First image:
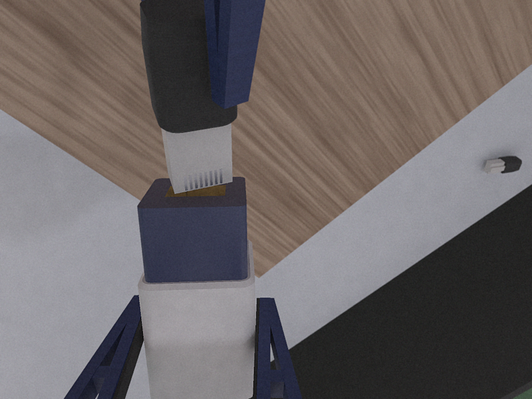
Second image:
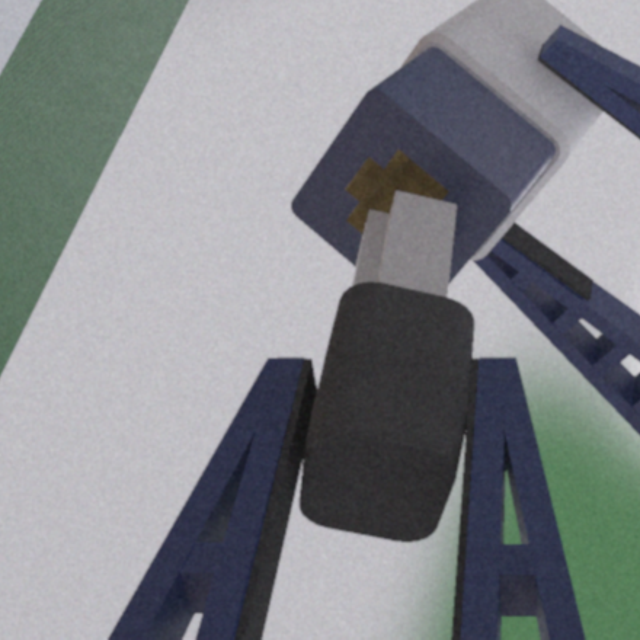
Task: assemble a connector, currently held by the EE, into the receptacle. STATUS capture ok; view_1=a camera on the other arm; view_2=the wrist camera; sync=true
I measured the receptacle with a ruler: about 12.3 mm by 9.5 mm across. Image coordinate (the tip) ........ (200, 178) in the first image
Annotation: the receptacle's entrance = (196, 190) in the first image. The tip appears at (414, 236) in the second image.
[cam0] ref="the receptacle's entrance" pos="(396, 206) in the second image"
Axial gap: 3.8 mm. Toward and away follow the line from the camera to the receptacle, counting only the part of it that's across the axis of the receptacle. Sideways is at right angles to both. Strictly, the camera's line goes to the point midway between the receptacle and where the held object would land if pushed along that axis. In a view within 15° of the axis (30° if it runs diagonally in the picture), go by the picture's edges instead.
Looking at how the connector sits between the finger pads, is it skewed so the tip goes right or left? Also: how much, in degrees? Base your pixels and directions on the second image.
0°

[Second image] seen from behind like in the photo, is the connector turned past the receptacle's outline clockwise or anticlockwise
anticlockwise

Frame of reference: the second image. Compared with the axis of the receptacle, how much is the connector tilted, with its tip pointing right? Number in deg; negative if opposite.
-22

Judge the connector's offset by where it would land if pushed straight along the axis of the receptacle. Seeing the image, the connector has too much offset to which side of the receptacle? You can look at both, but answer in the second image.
The right

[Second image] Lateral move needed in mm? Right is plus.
-3.8 mm
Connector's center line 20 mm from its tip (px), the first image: (191, 86)
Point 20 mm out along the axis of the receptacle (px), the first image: (191, 94)
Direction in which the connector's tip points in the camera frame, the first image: [-0.03, 0.76, 0.64]
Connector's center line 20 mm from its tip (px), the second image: (393, 375)
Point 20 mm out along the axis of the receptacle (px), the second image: (307, 293)
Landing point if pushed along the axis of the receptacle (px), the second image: (428, 221)
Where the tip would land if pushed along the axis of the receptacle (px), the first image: (201, 196)
